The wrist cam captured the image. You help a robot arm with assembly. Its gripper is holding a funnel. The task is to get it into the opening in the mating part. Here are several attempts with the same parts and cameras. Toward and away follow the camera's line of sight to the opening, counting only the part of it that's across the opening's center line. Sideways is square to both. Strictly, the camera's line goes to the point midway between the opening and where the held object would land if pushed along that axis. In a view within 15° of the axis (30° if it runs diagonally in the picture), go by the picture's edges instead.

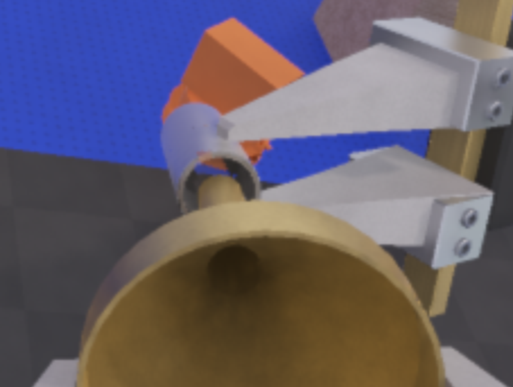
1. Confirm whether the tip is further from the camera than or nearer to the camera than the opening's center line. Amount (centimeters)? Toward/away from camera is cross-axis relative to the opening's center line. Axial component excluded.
Further, 0.03 cm
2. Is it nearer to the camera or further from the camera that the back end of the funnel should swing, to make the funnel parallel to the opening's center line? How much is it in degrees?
Nearer, 4°
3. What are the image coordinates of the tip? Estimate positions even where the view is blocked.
(219, 195)
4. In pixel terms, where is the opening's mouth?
(219, 192)
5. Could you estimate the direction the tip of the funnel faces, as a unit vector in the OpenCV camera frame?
[0.00, -0.34, 0.94]
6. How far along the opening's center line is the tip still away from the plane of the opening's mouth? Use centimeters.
0.06 cm

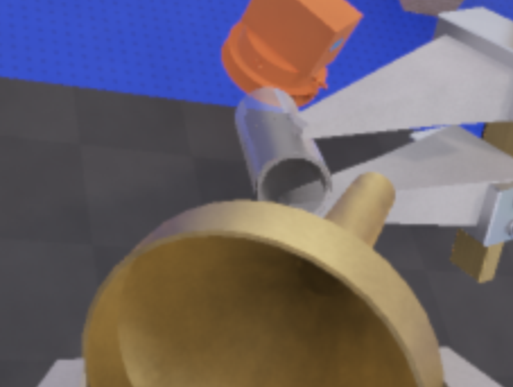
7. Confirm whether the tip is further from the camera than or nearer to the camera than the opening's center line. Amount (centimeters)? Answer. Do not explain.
Nearer, 0.37 cm
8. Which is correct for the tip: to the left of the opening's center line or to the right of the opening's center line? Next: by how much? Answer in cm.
Right, 1.44 cm
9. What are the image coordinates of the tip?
(372, 193)
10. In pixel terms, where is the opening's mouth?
(293, 189)
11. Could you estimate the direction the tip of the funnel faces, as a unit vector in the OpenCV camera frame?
[0.42, -0.34, 0.84]
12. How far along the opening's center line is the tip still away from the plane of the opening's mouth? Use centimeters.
2.70 cm

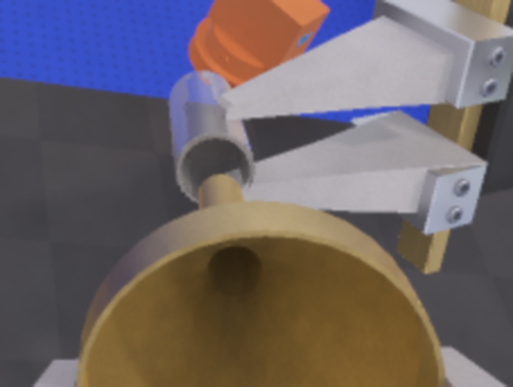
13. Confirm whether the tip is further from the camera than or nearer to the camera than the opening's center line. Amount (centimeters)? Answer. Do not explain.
0.00 cm
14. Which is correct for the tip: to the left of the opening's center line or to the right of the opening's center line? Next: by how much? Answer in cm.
0.00 cm
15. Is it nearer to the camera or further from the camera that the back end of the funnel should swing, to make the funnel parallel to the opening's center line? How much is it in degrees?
0°
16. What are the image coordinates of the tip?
(219, 195)
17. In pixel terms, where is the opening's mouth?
(215, 171)
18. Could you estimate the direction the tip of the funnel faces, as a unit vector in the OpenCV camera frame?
[0.00, -0.34, 0.94]
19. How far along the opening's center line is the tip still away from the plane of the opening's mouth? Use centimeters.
1.42 cm

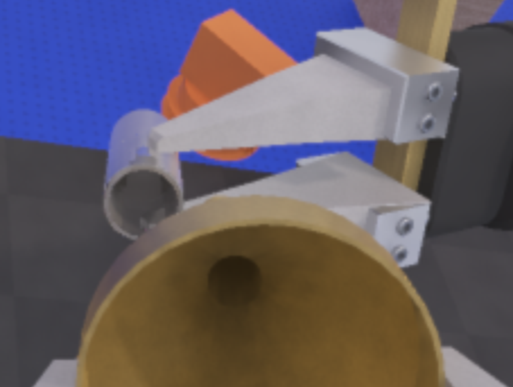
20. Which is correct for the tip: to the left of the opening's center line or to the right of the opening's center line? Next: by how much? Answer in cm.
Right, 1.56 cm
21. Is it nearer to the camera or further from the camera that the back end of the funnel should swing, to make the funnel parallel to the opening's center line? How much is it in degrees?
0°
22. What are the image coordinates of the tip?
(220, 216)
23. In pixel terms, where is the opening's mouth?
(143, 203)
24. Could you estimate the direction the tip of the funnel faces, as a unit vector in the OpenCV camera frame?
[0.00, -0.27, 0.96]
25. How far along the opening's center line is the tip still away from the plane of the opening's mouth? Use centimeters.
0.88 cm

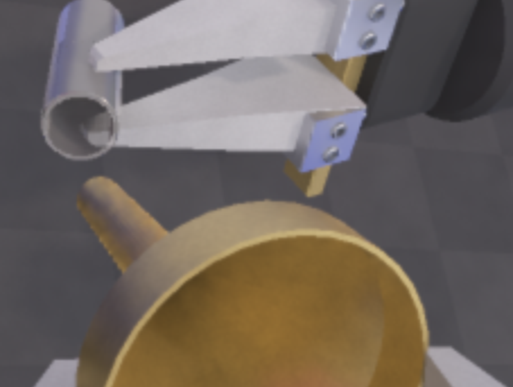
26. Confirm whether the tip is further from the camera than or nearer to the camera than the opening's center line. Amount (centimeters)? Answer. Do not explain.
Further, 0.12 cm
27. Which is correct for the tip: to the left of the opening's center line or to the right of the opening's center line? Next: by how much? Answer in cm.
Right, 0.51 cm
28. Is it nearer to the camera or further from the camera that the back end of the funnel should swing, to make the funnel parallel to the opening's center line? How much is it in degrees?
Further, 13°
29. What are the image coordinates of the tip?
(98, 197)
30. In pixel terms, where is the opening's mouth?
(79, 127)
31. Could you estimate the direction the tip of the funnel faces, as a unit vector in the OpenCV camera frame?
[-0.35, -0.33, 0.88]
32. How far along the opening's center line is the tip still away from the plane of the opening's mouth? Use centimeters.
2.53 cm

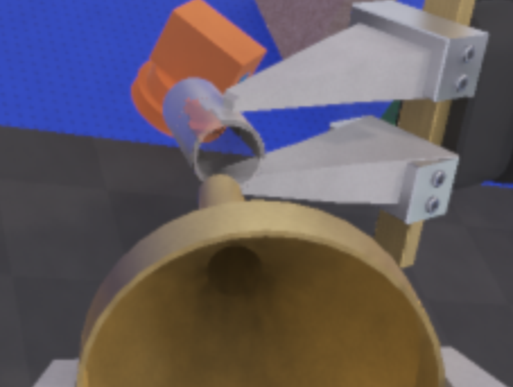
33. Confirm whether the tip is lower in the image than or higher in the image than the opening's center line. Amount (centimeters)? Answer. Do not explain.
Lower, 0.01 cm
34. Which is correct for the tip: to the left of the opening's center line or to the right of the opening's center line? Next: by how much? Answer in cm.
Left, 0.74 cm
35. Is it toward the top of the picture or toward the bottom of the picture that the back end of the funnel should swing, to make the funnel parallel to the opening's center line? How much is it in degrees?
Up, 4°
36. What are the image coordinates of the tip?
(219, 195)
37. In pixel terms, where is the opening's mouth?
(228, 157)
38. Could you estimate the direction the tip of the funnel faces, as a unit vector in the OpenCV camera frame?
[0.00, -0.34, 0.94]
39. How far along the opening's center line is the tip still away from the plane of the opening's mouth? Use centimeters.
2.90 cm

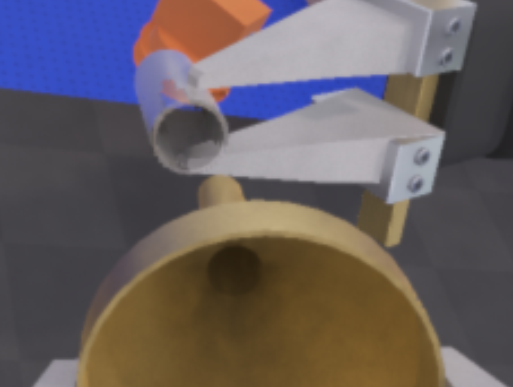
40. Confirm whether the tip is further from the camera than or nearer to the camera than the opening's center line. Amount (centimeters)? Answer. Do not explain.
Further, 0.73 cm
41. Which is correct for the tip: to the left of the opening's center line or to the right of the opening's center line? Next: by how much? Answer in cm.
Right, 0.11 cm
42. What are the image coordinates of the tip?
(219, 195)
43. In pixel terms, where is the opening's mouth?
(189, 137)
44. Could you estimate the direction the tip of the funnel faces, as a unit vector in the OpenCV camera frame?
[0.00, -0.34, 0.94]
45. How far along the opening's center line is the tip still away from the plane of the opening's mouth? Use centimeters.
1.98 cm

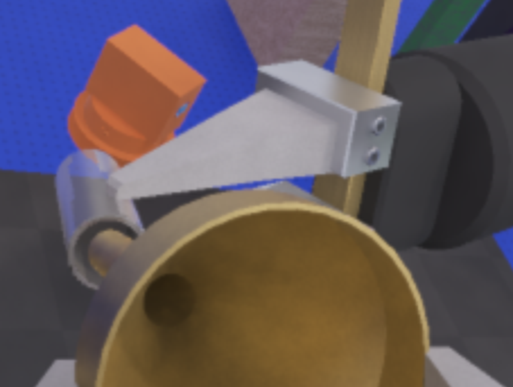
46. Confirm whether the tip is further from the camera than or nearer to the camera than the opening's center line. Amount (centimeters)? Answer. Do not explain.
Nearer, 0.33 cm
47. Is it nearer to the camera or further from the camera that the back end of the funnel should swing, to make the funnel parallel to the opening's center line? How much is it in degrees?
Further, 3°
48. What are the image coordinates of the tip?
(109, 251)
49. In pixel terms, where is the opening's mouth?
(108, 253)
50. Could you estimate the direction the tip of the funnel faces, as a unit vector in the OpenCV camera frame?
[-0.32, -0.16, 0.93]
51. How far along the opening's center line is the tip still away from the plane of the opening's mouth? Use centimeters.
0.73 cm
